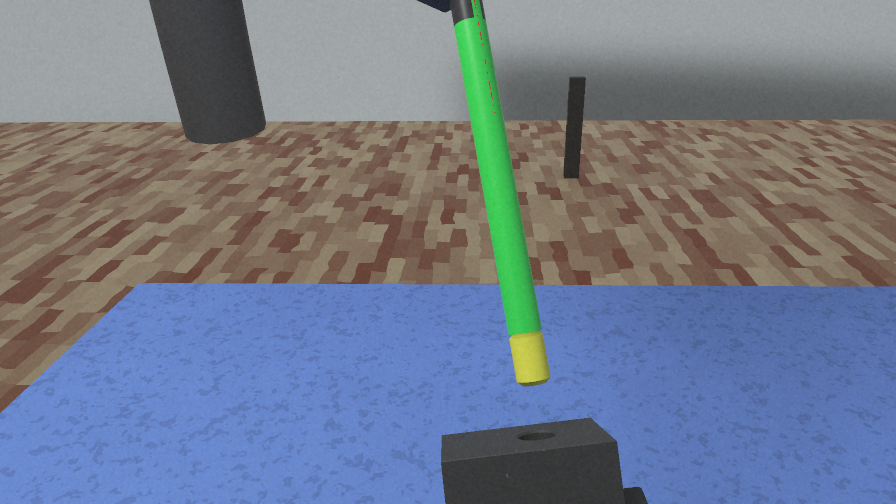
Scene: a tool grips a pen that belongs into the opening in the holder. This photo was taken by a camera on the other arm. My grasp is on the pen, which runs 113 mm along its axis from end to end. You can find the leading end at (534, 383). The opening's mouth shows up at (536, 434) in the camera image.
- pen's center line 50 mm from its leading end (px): (494, 159)
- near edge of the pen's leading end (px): (534, 385)
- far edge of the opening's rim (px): (536, 430)
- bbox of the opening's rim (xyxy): [518, 430, 555, 439]
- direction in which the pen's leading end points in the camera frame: [0.17, 0.98, -0.09]
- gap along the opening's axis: 10.5 mm
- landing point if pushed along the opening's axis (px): (540, 432)
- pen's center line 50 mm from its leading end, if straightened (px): (507, 157)
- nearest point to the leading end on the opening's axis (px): (530, 385)
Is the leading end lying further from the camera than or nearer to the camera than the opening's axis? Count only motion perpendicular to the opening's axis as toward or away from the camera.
further
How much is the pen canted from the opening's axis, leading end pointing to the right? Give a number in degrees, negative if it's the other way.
3
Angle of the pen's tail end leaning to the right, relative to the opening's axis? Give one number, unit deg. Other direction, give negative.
-3
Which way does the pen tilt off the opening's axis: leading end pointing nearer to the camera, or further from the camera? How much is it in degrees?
nearer, 1°
